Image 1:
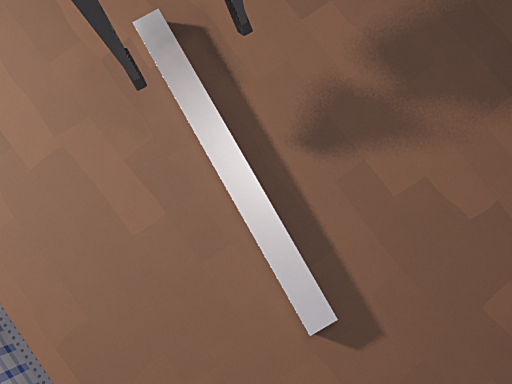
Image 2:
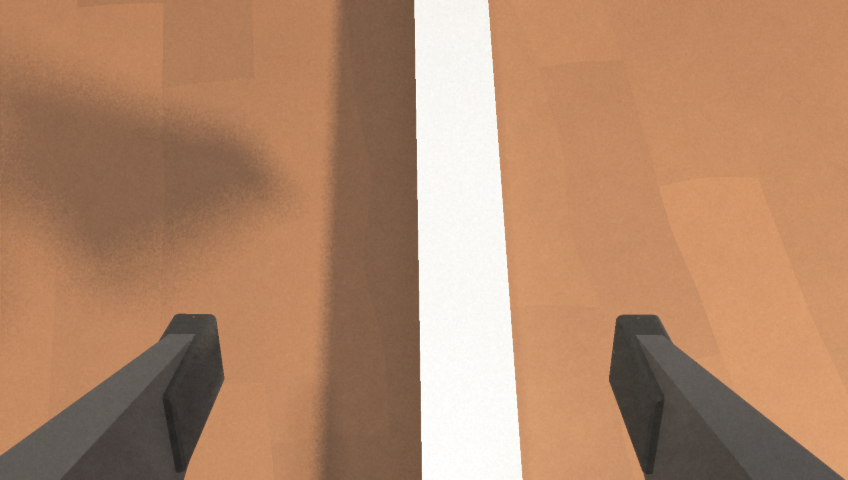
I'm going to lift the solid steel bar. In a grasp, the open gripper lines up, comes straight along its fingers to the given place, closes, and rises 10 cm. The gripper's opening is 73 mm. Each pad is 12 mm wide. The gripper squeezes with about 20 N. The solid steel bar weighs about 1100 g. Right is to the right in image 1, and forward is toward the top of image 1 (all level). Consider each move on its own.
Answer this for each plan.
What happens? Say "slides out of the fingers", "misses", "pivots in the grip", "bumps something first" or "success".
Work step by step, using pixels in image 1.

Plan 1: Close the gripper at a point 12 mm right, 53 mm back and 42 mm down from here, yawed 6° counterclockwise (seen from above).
Open fingertips: [174, 174] and [254, 120]
Their height above the table: 28 mm
Way in: clear.
Between the pads: nothing. They close 2 mm to the side of it.
Answer: misses

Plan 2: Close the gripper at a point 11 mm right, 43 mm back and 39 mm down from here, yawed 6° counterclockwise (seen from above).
Open fingertips: [173, 161] and [253, 106]
Their height above the table: 31 mm
Way in: clear.
Between the pads: nothing. They close 5 mm to the side of it.
Answer: misses
